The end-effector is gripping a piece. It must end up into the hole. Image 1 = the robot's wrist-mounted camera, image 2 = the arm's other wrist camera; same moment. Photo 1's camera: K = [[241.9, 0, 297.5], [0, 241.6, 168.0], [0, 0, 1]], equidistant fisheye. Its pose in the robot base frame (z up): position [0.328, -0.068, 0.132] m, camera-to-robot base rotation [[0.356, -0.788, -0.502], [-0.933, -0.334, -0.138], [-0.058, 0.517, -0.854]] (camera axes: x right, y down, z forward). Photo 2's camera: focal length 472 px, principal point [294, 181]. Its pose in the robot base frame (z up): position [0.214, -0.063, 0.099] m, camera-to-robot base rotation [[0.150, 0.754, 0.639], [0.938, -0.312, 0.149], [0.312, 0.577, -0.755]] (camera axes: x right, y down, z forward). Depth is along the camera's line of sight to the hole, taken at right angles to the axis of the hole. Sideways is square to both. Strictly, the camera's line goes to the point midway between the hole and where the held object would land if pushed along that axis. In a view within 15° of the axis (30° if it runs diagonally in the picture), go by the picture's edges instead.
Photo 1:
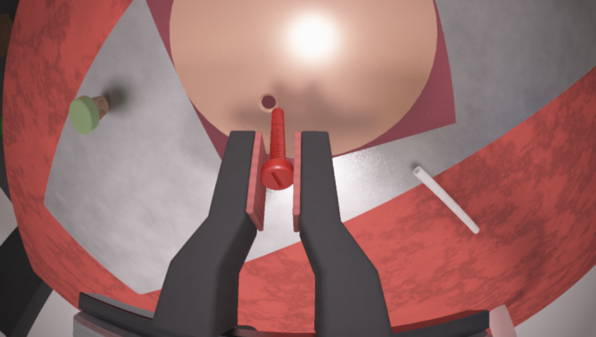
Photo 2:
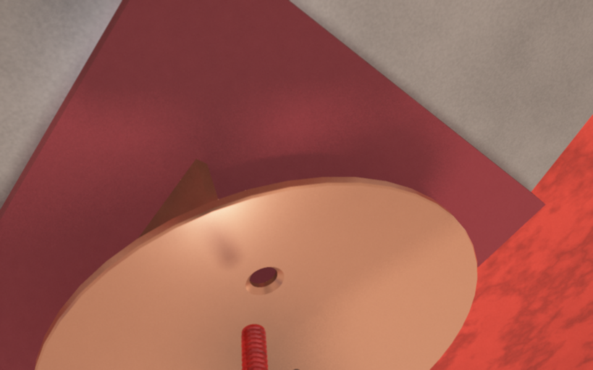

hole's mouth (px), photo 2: [265, 281]
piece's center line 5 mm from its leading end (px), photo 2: [254, 352]
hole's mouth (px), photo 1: [268, 102]
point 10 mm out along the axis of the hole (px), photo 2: [278, 317]
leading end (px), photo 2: [253, 331]

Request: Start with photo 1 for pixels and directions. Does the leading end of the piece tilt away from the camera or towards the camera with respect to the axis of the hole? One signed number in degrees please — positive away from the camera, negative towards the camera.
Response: -7
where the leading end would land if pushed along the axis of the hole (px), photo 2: [241, 292]

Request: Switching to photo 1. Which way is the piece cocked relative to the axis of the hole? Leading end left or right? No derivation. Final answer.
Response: left

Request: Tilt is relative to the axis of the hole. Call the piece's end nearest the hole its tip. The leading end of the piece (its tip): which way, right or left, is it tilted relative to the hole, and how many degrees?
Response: Left, 12°
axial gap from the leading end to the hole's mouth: 10 mm
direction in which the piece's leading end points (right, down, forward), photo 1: [-0.06, -0.68, 0.73]
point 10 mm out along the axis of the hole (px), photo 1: [263, 109]
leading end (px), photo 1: [277, 112]
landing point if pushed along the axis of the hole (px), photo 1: [281, 105]

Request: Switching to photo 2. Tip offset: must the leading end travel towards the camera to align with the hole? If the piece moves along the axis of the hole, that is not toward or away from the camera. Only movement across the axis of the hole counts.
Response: yes

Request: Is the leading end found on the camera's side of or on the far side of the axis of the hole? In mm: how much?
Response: far side, 1 mm

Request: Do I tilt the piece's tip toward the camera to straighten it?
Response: Yes.
